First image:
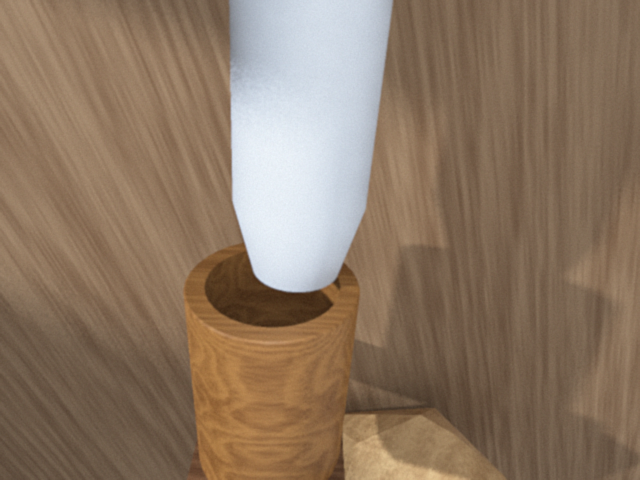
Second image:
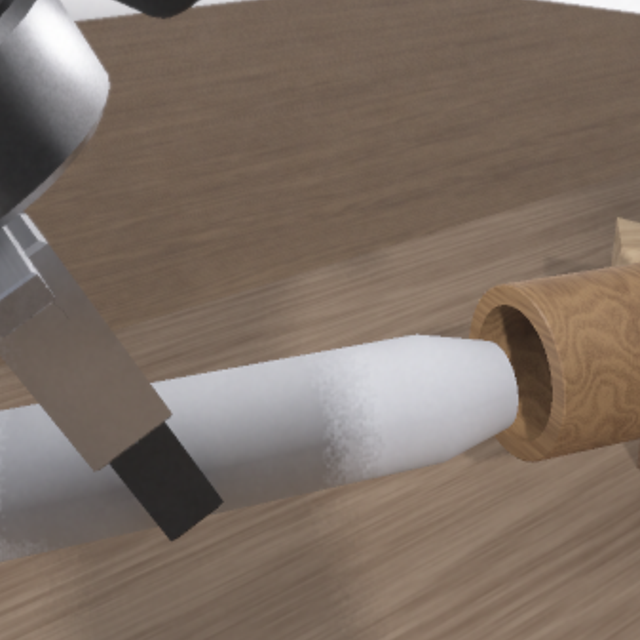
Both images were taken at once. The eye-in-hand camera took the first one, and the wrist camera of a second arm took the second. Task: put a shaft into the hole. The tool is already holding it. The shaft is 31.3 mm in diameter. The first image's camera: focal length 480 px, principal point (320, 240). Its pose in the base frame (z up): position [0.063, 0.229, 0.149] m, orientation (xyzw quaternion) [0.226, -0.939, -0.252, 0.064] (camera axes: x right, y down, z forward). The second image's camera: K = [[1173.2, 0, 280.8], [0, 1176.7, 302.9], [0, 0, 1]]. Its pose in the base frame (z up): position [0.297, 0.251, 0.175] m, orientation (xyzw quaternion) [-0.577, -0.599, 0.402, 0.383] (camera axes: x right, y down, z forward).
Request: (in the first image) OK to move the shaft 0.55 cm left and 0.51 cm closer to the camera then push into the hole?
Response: Yes. It's already straight, so go ahead.
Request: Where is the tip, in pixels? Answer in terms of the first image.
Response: (296, 267)
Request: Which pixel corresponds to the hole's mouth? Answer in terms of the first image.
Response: (273, 283)
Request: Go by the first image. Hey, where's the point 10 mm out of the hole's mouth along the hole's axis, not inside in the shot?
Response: (274, 248)
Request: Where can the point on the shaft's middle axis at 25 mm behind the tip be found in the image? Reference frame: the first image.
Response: (301, 175)
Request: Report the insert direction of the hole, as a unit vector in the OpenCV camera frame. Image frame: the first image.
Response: [-0.06, 0.86, 0.50]
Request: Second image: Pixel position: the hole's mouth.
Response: (513, 373)
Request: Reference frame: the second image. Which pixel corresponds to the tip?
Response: (494, 385)
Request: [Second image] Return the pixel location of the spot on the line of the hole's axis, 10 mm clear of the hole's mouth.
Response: (476, 380)
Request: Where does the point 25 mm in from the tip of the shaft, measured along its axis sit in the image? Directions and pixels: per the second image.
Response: (402, 403)
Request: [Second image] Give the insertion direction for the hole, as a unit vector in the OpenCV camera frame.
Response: [0.93, -0.14, 0.33]
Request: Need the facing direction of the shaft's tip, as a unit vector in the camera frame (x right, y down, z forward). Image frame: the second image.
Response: [0.93, -0.16, 0.32]
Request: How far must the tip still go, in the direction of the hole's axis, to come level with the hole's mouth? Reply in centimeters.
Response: 0.15 cm
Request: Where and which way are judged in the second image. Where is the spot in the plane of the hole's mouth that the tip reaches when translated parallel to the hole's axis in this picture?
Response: (500, 384)
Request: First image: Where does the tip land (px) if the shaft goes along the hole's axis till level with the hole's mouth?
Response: (295, 272)
